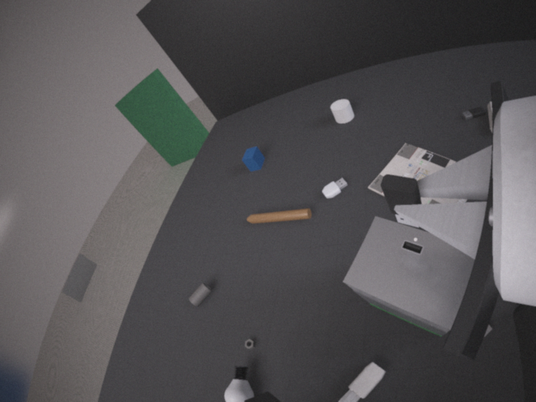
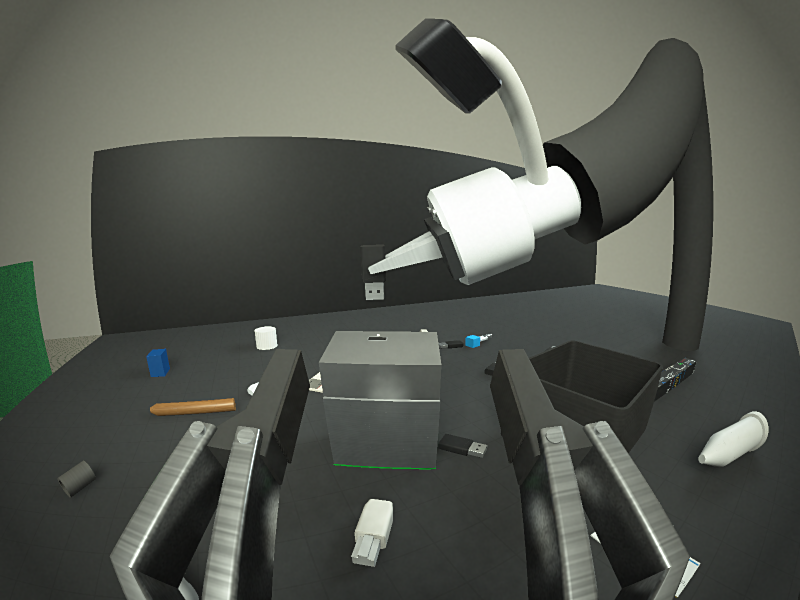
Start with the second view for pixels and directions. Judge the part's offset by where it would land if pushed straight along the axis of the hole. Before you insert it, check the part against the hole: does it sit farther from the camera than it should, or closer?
Farther
